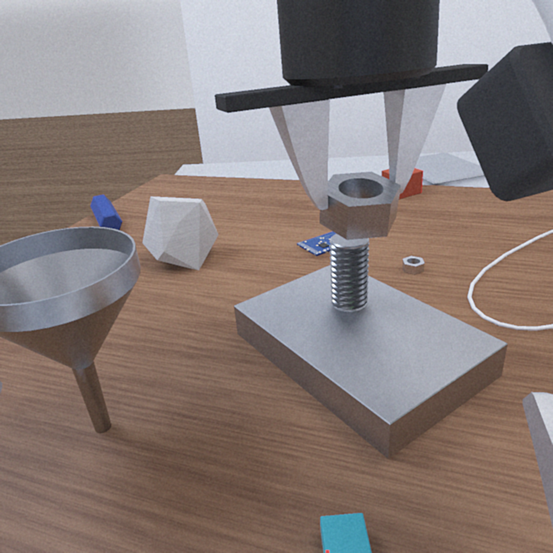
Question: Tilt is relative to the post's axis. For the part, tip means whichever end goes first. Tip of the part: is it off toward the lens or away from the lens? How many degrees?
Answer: Away from the lens, 8°
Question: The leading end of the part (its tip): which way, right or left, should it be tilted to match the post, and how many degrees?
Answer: Right, 4°
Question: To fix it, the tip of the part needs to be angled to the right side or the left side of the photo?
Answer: It needs to be angled to the right side.
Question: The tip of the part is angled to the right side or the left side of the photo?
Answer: It is angled to the left side.
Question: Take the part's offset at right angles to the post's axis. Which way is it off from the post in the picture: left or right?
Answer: Right
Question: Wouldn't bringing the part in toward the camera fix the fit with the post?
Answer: No
